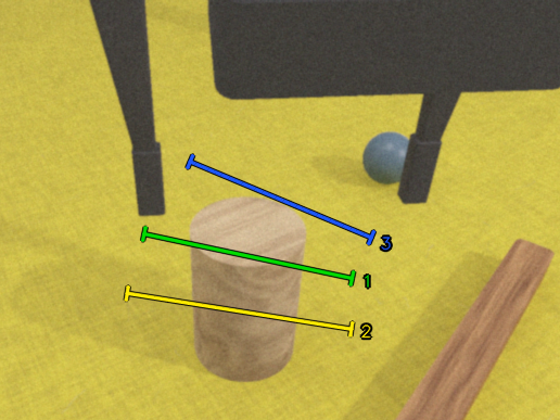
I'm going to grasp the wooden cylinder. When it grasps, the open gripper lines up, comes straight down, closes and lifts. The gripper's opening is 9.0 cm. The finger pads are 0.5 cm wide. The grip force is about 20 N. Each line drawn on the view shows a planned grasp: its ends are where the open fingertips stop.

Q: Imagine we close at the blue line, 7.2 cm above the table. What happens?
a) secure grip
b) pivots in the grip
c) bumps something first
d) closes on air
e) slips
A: d
